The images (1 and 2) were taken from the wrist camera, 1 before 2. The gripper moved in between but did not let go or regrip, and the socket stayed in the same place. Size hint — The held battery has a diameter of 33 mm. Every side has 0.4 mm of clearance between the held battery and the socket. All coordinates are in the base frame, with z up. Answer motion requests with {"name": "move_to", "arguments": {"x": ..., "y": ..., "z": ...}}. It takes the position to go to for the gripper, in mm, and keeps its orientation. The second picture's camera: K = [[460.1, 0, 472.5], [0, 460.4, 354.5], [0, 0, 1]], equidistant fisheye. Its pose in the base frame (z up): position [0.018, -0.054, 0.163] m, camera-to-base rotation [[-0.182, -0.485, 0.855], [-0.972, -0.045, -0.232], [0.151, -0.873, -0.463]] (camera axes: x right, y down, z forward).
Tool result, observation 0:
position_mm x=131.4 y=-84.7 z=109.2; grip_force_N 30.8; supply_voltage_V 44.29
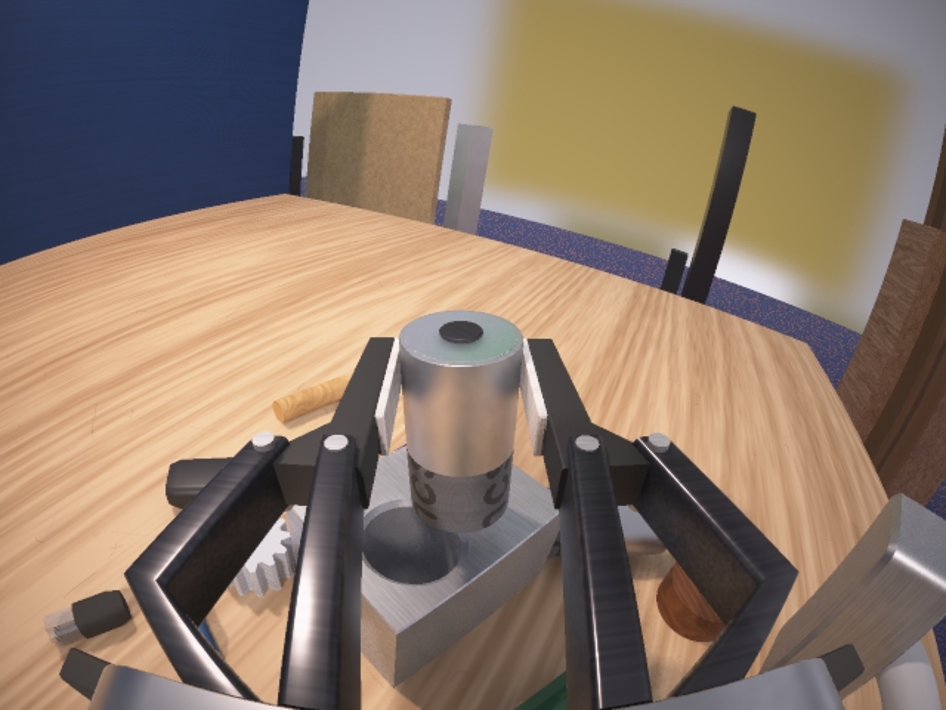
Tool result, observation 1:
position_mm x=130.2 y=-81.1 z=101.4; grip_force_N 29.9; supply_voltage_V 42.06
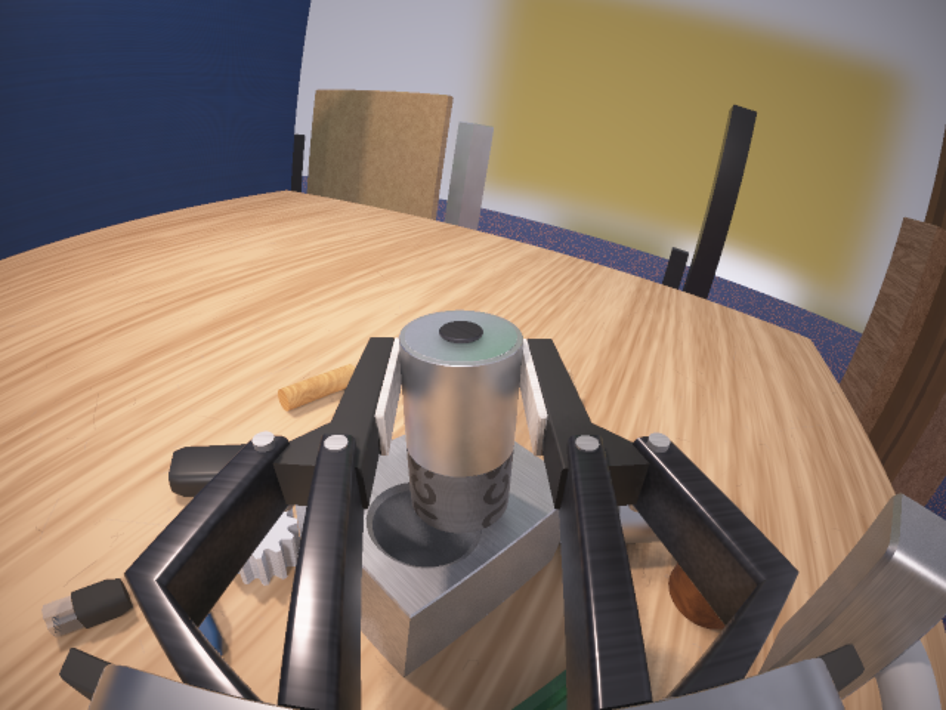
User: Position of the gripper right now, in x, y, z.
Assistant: x=130.2 y=-81.1 z=101.4

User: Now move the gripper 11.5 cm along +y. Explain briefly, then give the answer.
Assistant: Now at x=130.2 y=-81.1 z=101.4
Move by x=0.0 y=115.0 z=0.0
x: 130.2 + 0.0 = 130.2
y: -81.1 + 115.0 = 33.9
z: 101.4 + 0.0 = 101.4
=> {"name": "move_to", "arguments": {"x": 130.2, "y": 33.9, "z": 101.4}}

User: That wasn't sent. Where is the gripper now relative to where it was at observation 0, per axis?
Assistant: x=-1.2 y=3.6 z=-7.8
